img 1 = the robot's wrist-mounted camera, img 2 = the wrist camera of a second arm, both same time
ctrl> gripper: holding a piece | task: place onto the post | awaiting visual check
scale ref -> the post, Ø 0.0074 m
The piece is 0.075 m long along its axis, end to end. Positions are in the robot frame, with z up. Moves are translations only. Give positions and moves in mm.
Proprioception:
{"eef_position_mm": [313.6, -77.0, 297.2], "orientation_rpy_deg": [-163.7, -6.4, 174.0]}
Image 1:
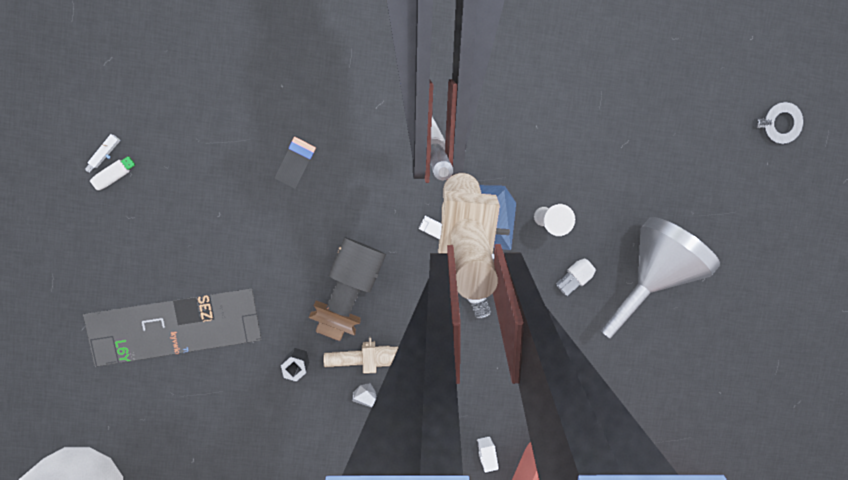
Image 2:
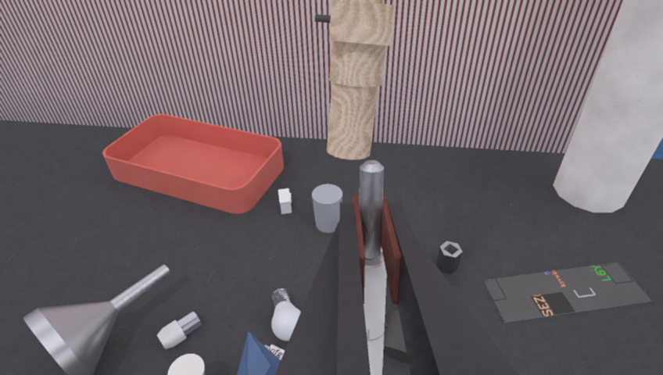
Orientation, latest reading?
[-163.7, -6.4, 174.0]
